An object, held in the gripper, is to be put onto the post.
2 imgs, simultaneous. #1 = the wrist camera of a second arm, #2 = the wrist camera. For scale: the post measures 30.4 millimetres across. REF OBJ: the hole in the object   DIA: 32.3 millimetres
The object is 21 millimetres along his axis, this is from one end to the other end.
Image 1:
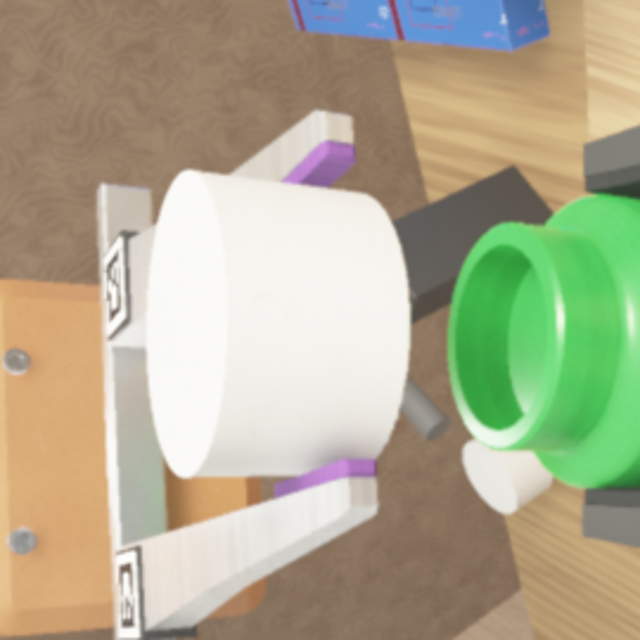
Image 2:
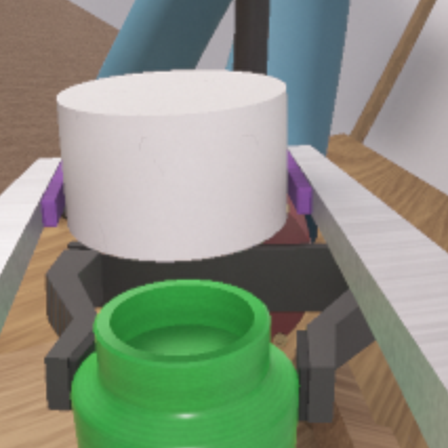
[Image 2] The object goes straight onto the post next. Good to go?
No. Move the object 2.4 mm further from the camera. Then guide it straight on.
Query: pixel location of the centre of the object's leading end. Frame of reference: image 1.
(351, 335)
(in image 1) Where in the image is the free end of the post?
(498, 338)
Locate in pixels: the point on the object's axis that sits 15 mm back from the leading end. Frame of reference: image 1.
(231, 328)
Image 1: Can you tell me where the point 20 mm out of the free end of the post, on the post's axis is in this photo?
(357, 330)
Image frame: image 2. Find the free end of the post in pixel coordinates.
(181, 317)
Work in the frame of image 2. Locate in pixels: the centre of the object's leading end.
(177, 216)
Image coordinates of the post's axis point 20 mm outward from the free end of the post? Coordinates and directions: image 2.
(176, 209)
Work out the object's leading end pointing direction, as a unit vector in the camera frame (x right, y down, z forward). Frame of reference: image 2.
[0.06, 0.98, 0.17]
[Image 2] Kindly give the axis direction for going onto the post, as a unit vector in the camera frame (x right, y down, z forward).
[0.06, 0.98, 0.17]
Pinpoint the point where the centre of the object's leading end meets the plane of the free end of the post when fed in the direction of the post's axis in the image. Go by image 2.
(182, 323)
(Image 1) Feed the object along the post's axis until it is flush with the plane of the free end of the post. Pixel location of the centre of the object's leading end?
(489, 342)
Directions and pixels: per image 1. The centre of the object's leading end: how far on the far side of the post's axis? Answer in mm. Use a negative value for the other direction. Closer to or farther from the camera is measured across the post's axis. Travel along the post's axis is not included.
+2.3
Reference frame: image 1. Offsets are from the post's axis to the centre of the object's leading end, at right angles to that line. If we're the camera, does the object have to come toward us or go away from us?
toward us
